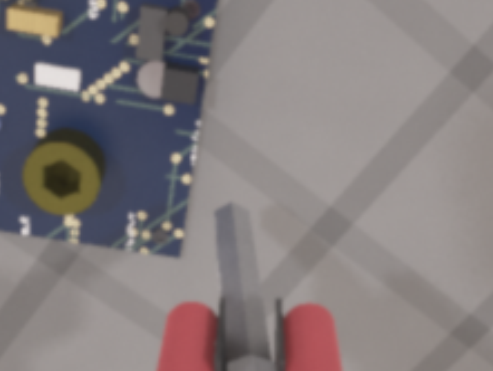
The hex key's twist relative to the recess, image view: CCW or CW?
CCW

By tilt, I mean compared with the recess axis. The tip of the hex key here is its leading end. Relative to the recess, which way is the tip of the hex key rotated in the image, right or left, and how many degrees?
Left, 4 degrees

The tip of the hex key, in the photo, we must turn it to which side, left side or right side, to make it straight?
right

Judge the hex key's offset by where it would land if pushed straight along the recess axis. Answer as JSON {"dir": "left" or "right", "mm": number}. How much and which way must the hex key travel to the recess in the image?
{"dir": "left", "mm": 37.3}

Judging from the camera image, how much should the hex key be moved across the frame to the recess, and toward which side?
37.3 mm toward the left

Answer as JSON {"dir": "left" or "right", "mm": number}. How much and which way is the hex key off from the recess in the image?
{"dir": "right", "mm": 37.3}

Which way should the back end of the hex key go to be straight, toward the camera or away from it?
Toward the camera, by 3°.
